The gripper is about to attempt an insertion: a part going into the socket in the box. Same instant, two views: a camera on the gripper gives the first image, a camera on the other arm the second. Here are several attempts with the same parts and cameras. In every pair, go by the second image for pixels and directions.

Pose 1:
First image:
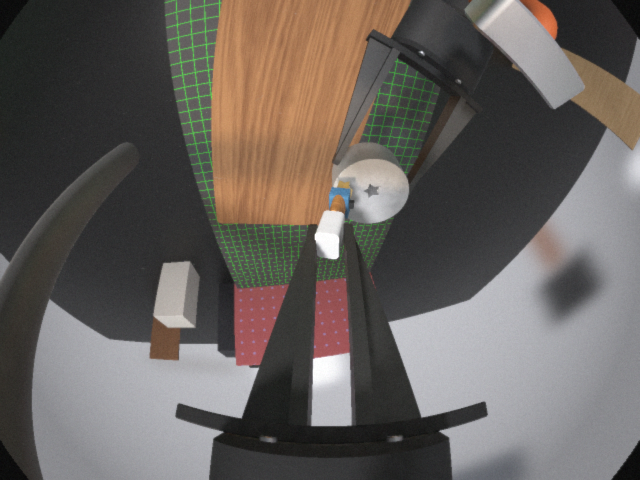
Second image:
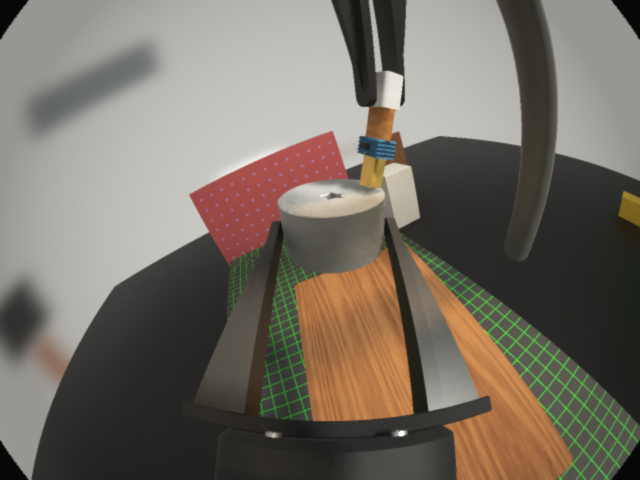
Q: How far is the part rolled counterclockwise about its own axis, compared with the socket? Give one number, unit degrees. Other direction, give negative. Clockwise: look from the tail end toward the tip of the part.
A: 16

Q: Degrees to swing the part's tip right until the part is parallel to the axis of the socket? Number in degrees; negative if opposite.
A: 11
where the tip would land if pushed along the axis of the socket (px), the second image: (370, 190)

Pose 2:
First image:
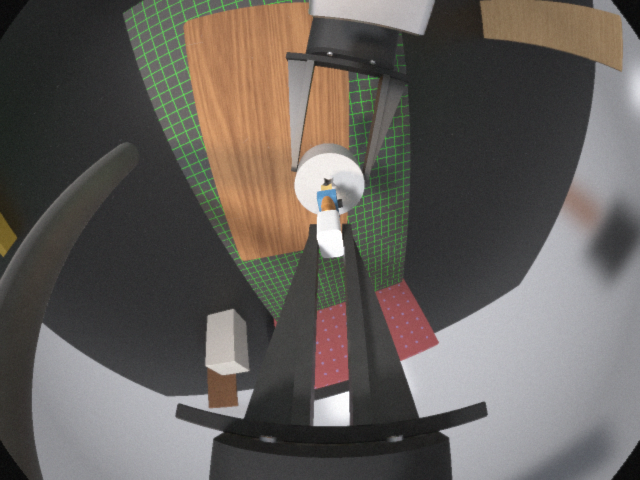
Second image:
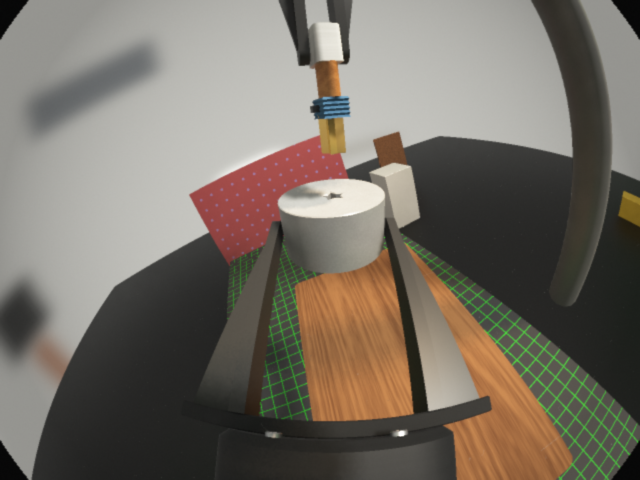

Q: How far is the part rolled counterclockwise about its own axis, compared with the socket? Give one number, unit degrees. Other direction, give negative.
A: 7

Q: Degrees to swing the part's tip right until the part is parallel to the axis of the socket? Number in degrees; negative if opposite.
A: 0
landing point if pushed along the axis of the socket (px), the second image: (338, 198)

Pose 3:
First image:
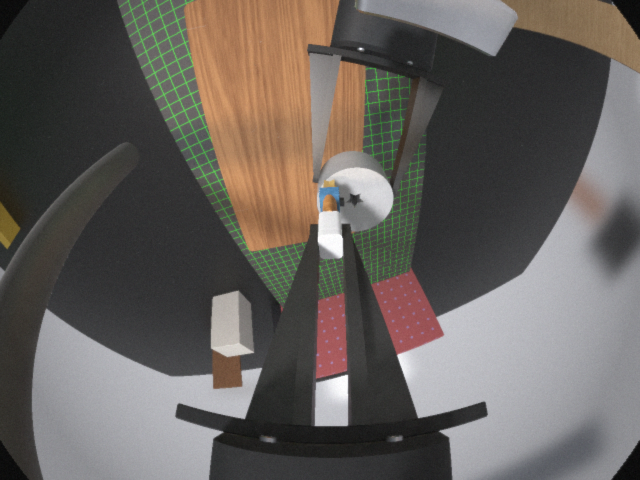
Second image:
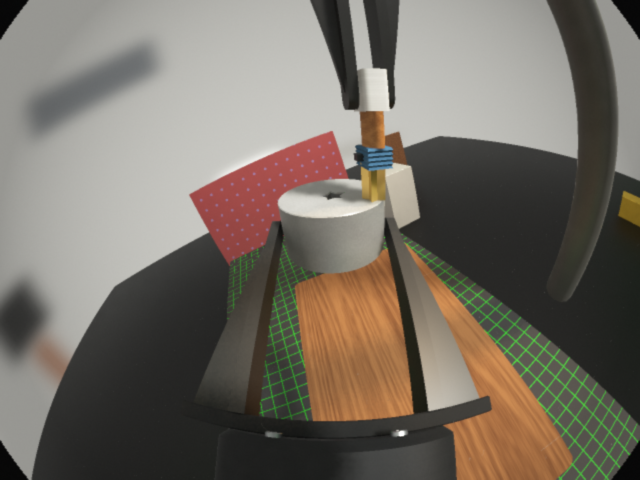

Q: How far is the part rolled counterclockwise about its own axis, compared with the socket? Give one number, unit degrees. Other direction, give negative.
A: 2

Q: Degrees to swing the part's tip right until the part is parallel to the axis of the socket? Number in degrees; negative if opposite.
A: 0
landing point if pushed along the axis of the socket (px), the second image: (374, 198)
